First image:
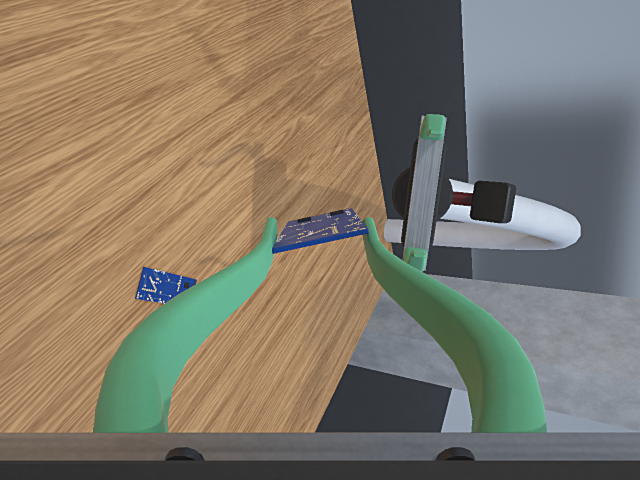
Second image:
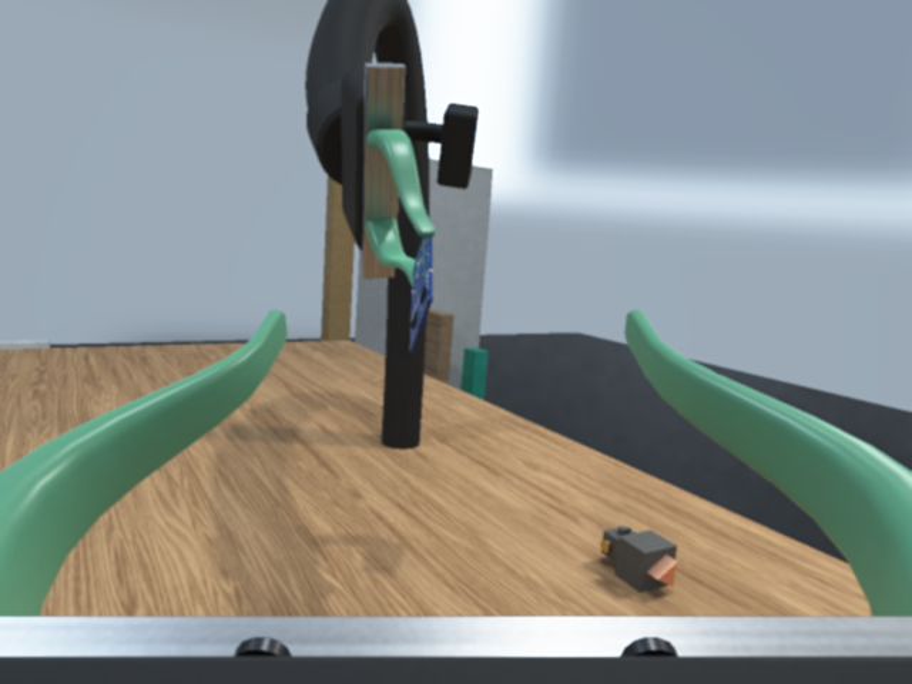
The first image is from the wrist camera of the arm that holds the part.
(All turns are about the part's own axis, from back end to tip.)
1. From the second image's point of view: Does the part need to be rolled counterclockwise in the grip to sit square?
Yes
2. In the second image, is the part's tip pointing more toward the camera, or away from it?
Toward
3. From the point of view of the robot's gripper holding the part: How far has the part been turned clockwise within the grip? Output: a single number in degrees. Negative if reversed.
-12
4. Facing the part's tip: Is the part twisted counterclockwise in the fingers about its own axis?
No
